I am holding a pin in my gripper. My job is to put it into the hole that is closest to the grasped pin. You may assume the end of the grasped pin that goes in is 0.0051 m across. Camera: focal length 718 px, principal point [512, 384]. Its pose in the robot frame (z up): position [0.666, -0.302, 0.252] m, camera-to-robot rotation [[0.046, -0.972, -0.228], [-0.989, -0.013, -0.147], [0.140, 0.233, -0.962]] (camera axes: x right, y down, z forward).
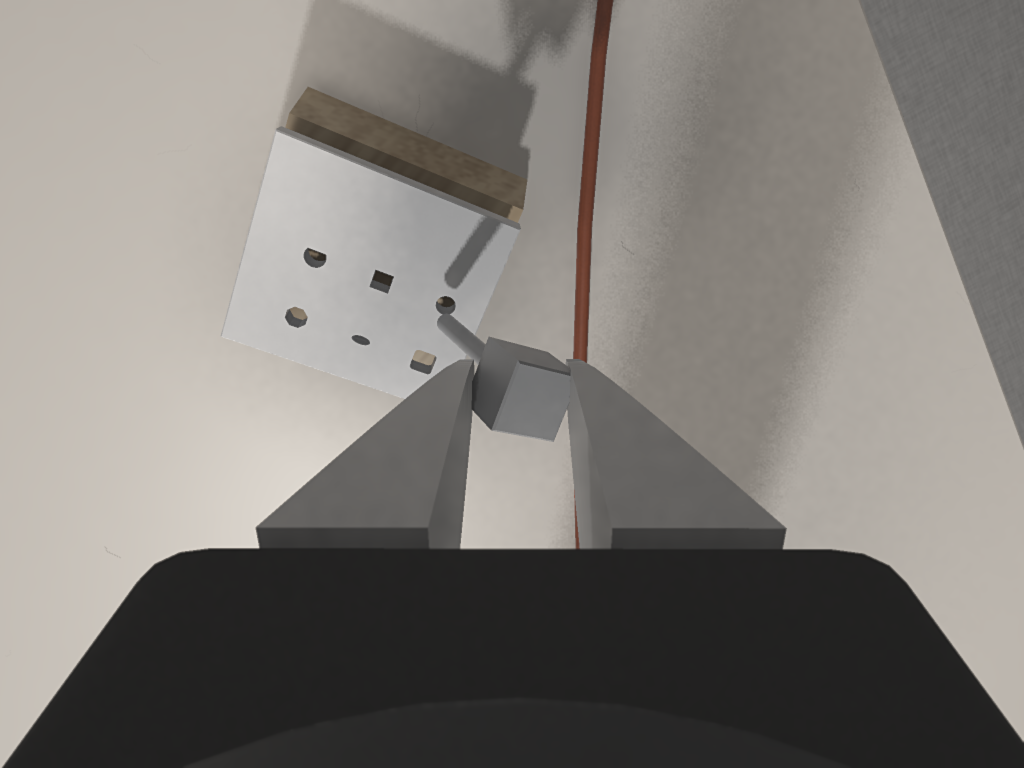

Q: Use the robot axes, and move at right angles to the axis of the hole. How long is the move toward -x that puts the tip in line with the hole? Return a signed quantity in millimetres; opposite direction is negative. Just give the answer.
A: -0.9
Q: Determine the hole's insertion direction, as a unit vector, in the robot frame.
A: [0.22, -0.08, -0.97]
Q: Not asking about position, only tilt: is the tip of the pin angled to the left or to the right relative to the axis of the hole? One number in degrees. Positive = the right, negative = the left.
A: -21
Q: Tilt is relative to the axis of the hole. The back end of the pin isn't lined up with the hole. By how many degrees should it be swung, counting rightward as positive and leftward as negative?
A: -21°
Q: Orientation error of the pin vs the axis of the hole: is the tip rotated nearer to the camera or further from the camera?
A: further
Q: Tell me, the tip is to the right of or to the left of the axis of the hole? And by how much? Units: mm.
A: right, 0.2 mm
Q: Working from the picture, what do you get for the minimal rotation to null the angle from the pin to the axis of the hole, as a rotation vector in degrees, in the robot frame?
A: [-21, -4, -5]
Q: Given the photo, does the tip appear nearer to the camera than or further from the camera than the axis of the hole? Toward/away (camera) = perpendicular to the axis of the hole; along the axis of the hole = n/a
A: further
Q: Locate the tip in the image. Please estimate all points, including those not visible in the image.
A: [444, 321]
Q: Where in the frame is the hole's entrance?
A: [445, 305]
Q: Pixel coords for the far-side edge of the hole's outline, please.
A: [444, 314]
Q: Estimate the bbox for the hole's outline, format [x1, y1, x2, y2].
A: [435, 296, 455, 315]
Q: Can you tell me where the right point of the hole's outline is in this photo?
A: [455, 306]
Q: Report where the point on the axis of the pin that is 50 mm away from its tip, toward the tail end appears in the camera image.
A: [522, 390]
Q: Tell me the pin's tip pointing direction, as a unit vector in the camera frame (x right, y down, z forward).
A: [-0.42, -0.37, 0.83]
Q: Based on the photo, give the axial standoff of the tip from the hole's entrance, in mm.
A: 10.5 mm
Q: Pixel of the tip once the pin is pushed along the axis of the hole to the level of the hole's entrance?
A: [446, 308]
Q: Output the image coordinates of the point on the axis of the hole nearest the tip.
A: [444, 318]
